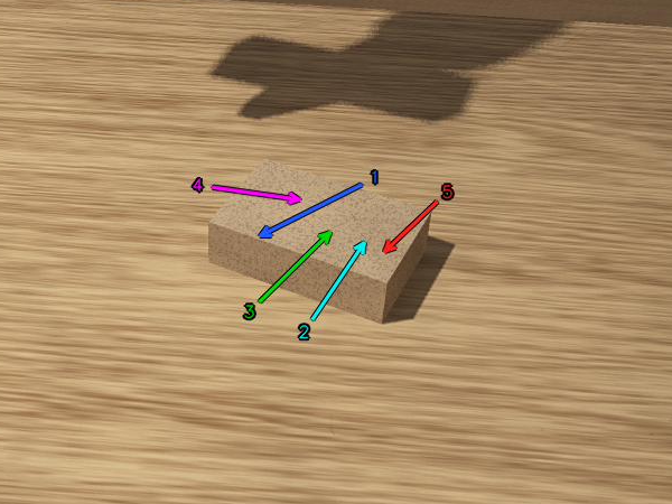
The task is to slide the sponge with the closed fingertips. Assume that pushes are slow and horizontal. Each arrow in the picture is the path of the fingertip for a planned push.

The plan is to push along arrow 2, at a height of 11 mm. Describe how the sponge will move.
It slides, and turns counterclockwise by about 35° (seen from above).
